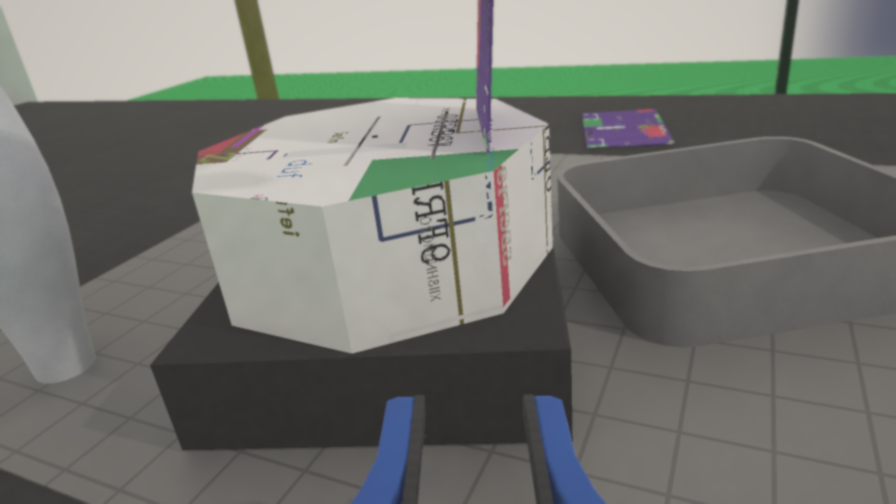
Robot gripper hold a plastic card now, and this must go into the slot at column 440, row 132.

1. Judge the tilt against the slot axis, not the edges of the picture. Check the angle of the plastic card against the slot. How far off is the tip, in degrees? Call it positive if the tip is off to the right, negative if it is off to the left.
-6°
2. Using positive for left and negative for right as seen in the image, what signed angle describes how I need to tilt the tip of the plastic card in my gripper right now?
-6°
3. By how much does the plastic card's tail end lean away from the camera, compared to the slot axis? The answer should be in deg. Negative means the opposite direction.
0
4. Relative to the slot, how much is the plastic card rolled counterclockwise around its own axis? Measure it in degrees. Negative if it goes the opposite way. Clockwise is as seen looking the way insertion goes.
5
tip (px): x=482, y=127
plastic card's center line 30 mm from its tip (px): x=484, y=24
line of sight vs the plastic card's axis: 75 degrees
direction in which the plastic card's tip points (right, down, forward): [0.00, 0.90, 0.44]
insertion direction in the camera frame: [0.10, 0.89, 0.44]
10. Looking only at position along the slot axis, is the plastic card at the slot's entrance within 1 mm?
yes
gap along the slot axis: 0.4 mm
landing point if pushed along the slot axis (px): x=482, y=129
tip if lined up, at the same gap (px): x=440, y=130
